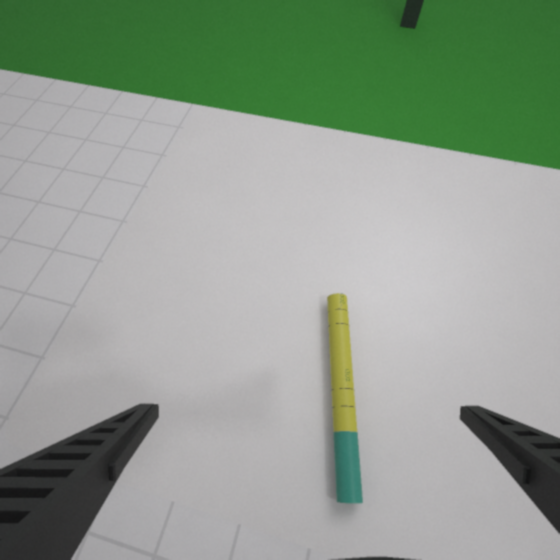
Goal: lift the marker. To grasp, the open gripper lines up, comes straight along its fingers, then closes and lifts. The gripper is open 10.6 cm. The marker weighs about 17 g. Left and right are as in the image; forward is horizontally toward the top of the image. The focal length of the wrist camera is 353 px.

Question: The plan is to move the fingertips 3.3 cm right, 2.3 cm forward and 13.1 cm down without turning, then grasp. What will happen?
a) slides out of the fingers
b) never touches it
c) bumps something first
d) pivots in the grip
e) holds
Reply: e

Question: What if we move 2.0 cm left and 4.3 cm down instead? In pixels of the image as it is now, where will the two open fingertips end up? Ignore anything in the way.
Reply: [145, 423] and [374, 425]
